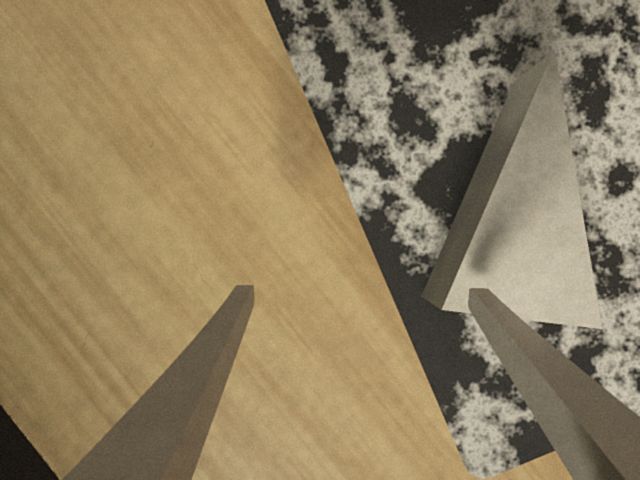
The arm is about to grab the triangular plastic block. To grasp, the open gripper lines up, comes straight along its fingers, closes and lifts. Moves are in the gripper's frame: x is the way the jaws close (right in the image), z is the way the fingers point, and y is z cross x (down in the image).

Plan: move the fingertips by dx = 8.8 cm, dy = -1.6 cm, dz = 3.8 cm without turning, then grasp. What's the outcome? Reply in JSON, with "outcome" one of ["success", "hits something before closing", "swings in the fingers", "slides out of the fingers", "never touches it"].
{"outcome": "hits something before closing"}

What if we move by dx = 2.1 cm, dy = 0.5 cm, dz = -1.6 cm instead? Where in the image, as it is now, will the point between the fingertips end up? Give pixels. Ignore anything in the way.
[433, 332]

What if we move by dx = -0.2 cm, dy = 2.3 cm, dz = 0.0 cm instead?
[353, 357]

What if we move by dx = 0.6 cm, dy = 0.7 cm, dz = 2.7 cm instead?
[371, 287]

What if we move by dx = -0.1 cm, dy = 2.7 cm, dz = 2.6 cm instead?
[352, 334]
